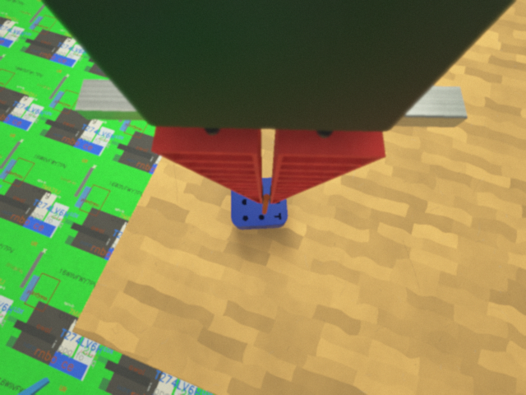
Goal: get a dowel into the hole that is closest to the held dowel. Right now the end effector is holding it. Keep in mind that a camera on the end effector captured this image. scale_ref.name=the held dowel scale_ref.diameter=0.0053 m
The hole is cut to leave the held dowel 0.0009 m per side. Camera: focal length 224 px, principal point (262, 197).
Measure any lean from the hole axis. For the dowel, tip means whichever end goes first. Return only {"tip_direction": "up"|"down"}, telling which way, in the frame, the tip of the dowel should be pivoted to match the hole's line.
{"tip_direction": "down"}

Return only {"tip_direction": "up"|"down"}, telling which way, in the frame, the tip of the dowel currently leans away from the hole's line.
{"tip_direction": "up"}

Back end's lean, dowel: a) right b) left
a

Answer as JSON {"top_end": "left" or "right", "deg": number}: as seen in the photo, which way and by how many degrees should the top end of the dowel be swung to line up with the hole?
{"top_end": "left", "deg": 2}

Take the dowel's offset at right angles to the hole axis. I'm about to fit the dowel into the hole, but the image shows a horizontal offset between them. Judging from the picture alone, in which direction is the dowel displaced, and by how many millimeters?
Right, 3.5 mm.

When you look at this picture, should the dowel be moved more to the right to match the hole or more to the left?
left
